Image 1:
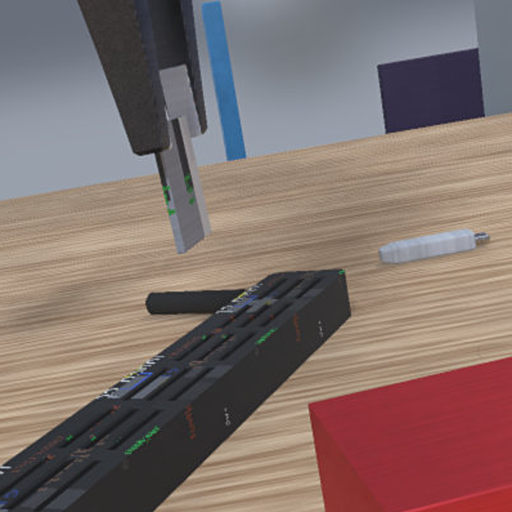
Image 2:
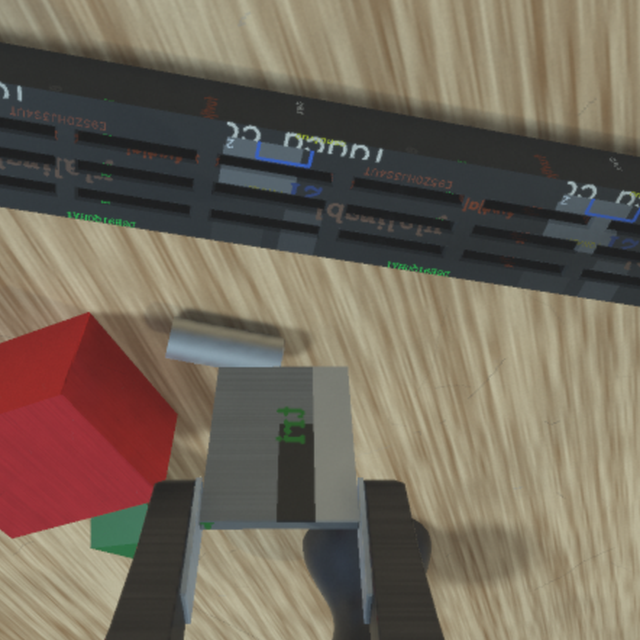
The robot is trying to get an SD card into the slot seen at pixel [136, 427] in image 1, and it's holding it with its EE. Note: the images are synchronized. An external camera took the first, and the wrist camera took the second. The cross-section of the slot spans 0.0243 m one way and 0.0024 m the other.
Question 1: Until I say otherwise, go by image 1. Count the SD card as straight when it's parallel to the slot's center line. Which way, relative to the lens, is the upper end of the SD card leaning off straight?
Away from the lens
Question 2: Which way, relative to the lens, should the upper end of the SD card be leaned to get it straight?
Toward the lens
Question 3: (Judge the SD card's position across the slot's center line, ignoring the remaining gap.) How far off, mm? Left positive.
-24 mm
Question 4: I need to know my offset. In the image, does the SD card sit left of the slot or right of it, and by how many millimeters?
Right of it, 24 mm
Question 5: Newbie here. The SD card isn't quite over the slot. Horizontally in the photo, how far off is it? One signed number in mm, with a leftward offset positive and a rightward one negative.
-24 mm
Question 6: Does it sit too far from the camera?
Yes.
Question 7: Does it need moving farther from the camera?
No.
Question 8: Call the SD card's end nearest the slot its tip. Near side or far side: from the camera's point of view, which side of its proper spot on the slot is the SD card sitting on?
Far side
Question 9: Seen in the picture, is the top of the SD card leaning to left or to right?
left
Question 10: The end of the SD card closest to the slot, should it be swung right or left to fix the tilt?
It should be swung left.
